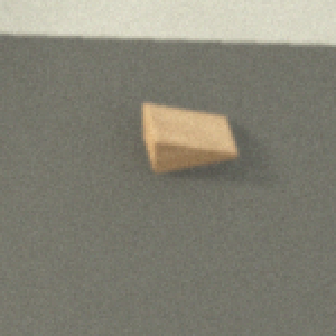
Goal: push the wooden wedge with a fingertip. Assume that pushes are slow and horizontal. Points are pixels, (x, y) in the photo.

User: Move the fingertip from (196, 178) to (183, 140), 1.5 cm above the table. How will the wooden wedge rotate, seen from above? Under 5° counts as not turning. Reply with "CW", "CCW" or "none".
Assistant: none
